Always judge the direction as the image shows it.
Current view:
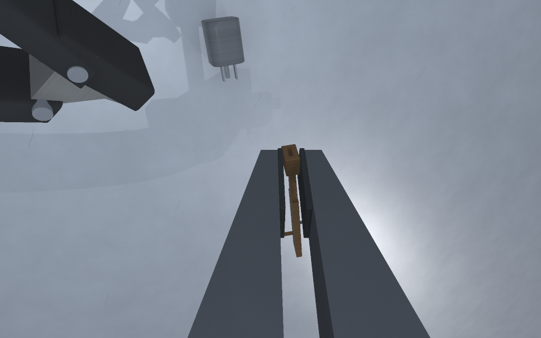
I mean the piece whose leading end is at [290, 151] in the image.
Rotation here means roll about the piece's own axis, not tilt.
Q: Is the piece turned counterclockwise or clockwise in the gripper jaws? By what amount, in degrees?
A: counterclockwise, 8 degrees
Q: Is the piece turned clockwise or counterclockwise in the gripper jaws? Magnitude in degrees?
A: counterclockwise, 8 degrees
